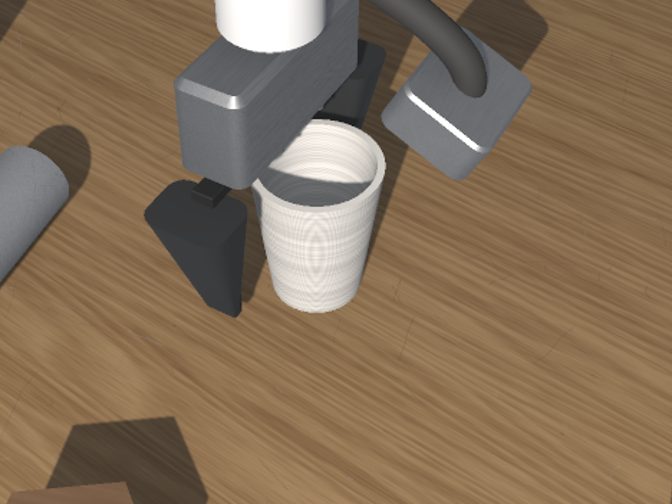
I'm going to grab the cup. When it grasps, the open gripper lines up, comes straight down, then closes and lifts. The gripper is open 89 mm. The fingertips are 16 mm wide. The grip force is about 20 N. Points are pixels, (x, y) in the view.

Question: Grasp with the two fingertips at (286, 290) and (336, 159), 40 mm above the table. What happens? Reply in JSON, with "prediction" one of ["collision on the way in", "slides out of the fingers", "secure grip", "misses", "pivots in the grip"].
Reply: {"prediction": "secure grip"}
